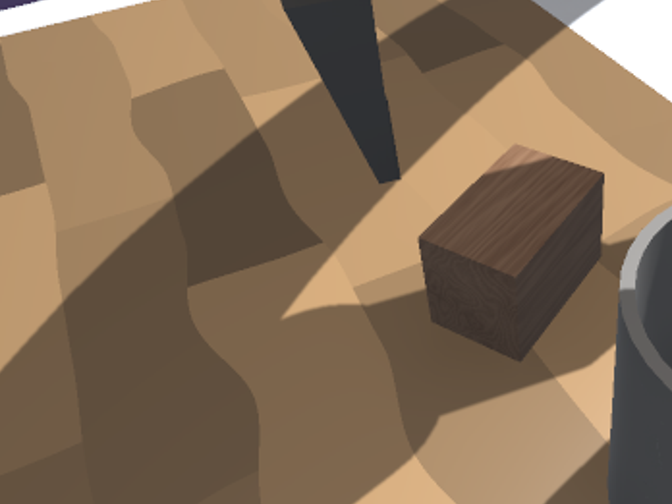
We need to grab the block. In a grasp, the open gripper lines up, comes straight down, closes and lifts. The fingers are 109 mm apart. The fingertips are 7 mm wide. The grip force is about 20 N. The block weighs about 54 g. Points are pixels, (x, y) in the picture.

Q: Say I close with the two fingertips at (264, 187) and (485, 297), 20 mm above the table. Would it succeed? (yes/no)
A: no
